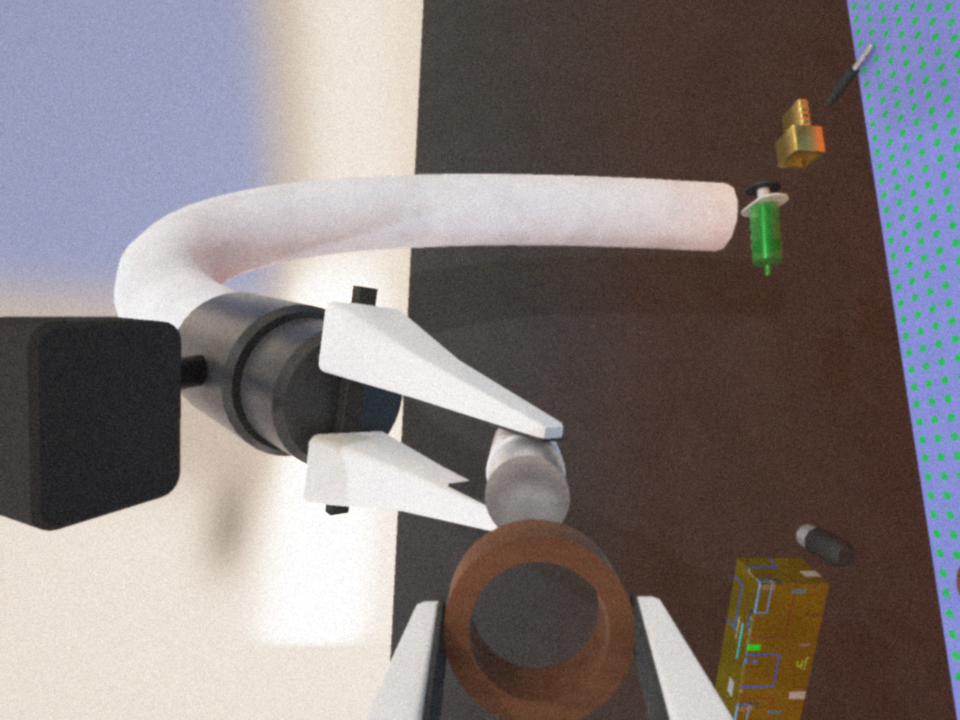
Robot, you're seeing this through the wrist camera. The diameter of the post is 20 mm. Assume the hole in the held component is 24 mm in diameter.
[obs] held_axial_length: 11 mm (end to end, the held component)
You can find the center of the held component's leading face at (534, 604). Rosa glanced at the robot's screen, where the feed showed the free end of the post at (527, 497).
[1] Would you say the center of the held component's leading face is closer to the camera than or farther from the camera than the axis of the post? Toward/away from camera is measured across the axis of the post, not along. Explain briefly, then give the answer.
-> Leading end at (534, 604), post at (527, 497)
Gap along the axis ≈ 26.3 mm
Pushed straight on, it lands at (531, 553)
Its miss has a component of 55.9 px farther from the camera
Scale that way ≈ 4.22 px/mm
Offset = 55.9 / 4.22 = 13.2 mm
Final answer: Farther
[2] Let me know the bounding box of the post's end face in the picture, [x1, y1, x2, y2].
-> [484, 455, 569, 539]
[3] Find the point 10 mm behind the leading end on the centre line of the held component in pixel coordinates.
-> (538, 630)
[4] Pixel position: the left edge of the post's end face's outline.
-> (484, 499)
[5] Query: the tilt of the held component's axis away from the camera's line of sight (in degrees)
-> 24
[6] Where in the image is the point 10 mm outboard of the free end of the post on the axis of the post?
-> (527, 510)
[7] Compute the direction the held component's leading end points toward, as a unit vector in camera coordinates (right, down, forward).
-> [0.03, -0.01, 1.00]
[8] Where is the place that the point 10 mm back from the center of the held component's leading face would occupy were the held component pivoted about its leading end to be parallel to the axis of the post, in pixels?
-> (536, 631)
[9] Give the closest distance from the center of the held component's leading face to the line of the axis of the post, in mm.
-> 13.3
